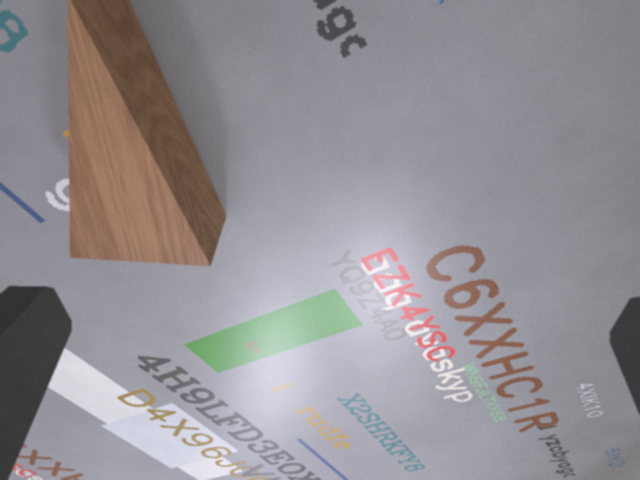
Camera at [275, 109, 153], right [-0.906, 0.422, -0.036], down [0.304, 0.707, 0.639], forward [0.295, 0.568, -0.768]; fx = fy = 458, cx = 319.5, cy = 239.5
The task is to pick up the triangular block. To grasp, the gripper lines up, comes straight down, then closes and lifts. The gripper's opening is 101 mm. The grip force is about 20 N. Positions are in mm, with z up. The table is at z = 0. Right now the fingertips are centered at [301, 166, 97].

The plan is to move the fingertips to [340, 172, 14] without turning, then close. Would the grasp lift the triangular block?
No.
